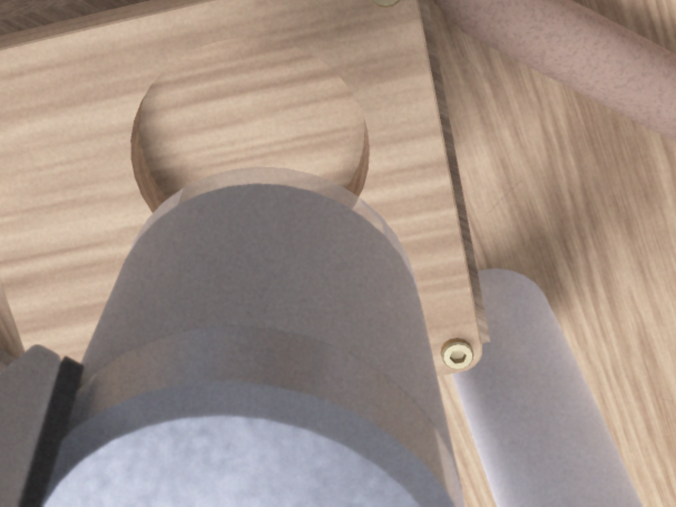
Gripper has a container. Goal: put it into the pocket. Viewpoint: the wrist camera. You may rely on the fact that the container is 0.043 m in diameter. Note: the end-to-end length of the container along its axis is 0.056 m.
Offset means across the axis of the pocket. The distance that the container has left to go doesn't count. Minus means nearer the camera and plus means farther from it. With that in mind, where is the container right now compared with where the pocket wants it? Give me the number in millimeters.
+2 mm
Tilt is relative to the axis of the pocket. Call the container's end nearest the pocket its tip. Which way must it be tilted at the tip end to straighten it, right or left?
left
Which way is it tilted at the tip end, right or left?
right
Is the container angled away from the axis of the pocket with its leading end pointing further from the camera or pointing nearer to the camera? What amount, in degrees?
1 degree further
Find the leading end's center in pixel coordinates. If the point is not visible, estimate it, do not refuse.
(267, 298)
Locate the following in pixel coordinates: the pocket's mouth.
(248, 154)
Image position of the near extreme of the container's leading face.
(276, 175)
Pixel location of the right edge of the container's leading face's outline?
(401, 311)
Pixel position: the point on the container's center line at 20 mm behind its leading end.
(259, 375)
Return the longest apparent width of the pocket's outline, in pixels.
239
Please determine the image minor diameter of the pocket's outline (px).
222
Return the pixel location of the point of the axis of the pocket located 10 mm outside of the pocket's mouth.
(246, 173)
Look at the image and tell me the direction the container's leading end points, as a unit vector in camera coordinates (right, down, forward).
[0.12, -0.29, 0.95]
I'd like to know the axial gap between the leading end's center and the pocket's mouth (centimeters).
5.3
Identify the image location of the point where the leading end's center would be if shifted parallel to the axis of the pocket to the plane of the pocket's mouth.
(272, 164)
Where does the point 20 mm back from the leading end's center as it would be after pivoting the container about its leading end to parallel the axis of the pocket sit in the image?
(264, 378)
